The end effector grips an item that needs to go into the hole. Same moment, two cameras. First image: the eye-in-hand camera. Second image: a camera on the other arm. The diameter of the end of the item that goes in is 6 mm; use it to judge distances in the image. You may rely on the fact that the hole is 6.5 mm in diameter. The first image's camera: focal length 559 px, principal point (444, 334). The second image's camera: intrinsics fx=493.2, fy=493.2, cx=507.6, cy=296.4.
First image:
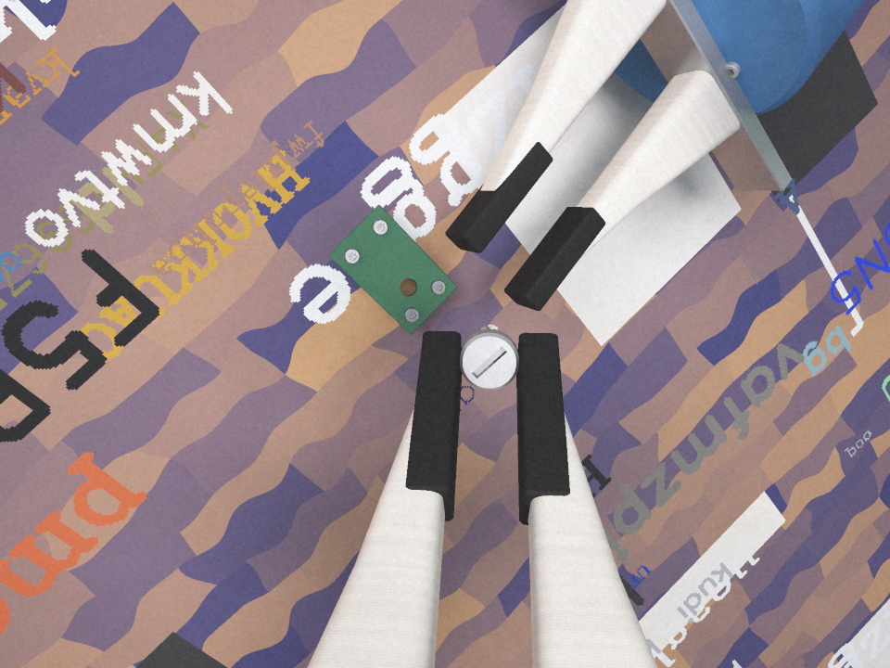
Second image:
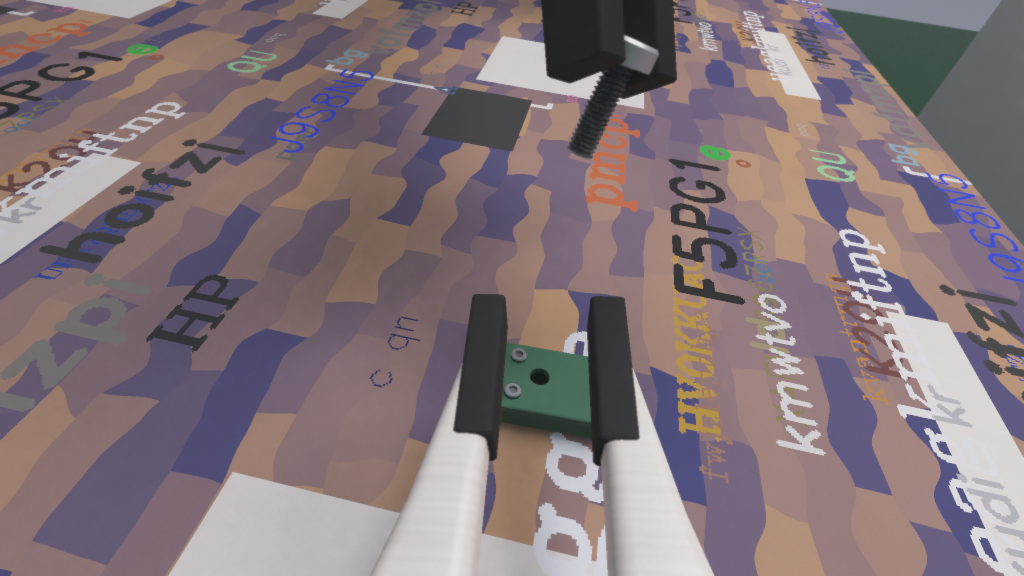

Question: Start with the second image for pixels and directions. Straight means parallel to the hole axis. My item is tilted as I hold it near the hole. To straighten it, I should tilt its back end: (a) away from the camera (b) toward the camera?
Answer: b
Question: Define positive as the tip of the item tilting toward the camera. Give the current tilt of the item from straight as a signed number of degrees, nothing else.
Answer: 16
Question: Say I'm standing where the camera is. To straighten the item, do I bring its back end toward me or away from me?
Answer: Toward
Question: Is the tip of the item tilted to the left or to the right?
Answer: The tip is tilted to the left.
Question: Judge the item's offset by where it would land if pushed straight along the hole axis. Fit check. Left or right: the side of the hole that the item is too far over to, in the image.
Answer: Left
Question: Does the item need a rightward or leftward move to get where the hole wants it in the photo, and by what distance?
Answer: Rightward, 2.6 mm
